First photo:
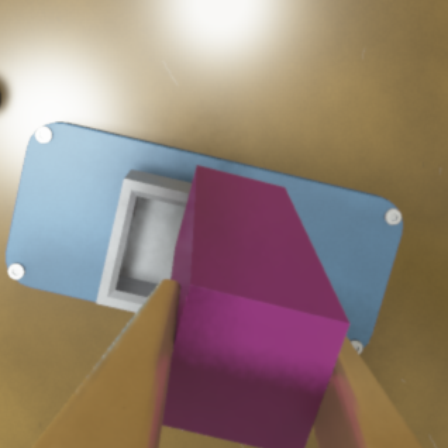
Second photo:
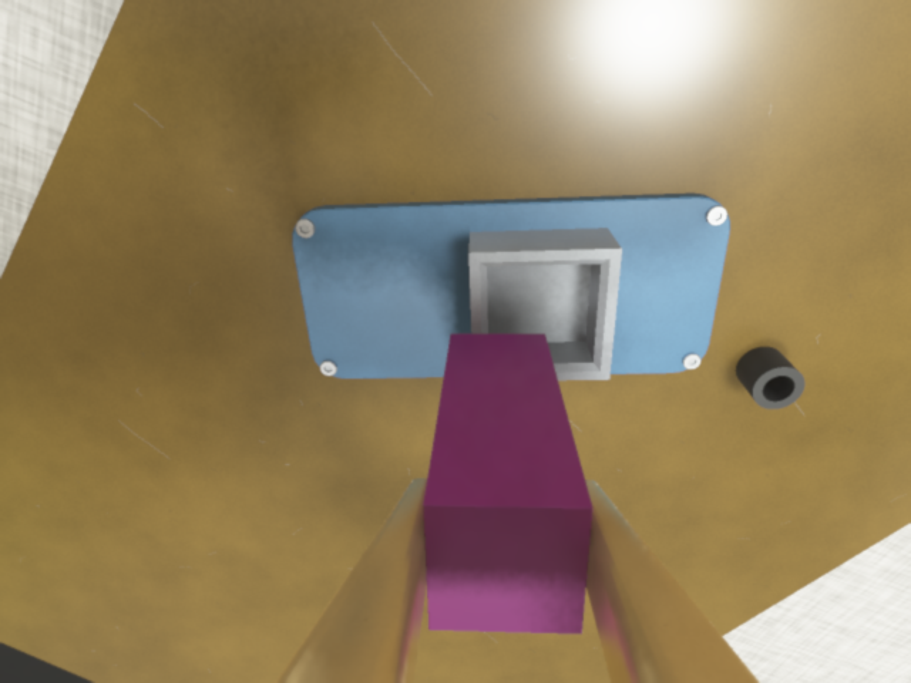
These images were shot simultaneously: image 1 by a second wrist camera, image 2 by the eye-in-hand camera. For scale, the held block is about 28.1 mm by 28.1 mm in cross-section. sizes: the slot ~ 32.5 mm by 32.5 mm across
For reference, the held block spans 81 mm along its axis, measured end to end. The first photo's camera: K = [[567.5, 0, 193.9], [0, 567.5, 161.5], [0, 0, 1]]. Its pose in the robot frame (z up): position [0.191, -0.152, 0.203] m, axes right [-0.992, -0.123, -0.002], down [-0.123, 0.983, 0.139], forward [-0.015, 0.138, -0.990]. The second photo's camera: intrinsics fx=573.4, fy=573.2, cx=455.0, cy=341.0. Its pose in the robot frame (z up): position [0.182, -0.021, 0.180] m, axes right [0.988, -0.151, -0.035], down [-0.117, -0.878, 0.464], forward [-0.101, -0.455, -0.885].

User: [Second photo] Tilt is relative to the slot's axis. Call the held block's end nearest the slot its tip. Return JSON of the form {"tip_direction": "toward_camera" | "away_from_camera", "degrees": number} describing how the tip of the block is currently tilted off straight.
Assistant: {"tip_direction": "away_from_camera", "degrees": 6}

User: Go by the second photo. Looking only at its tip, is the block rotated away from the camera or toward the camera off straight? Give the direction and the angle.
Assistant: Away from the camera, 6°
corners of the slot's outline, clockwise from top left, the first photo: (135, 197), (235, 220), (211, 314), (114, 292)
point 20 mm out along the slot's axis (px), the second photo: (550, 351)
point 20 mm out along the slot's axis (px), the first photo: (171, 277)
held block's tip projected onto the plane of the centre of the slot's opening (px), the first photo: (228, 215)
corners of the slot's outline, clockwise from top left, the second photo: (487, 269), (602, 266), (594, 365), (488, 367)
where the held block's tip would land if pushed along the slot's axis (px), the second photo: (496, 370)
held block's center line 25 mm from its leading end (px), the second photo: (498, 416)
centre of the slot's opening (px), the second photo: (542, 319)
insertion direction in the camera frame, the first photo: [0.00, -0.14, 0.99]

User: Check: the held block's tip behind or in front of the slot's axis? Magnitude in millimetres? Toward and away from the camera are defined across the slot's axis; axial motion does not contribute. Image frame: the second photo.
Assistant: 15 mm behind
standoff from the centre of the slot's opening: 3 mm
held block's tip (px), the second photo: (497, 376)
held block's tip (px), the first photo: (229, 217)
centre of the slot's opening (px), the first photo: (174, 256)
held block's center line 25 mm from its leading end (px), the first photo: (232, 248)

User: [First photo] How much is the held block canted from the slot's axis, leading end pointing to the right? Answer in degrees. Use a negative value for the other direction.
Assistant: +1

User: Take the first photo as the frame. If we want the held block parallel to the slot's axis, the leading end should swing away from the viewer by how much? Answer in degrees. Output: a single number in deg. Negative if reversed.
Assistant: +6

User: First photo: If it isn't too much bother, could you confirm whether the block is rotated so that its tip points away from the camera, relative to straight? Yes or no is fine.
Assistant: No
